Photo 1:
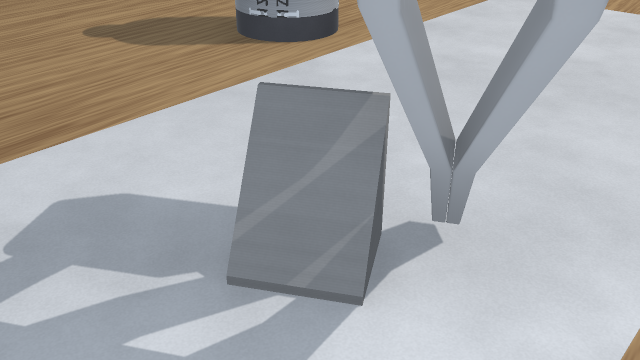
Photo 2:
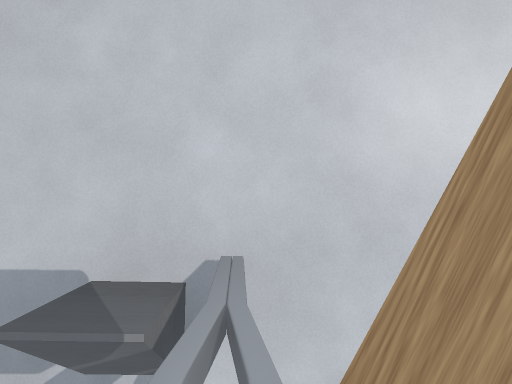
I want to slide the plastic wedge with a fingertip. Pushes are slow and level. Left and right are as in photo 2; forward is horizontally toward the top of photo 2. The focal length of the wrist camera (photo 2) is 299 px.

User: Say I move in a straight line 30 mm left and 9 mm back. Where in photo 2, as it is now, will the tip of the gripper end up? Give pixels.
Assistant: (151, 294)

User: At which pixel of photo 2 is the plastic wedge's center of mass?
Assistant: (119, 330)

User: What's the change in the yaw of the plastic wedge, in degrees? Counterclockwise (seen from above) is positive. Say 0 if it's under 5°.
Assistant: 15
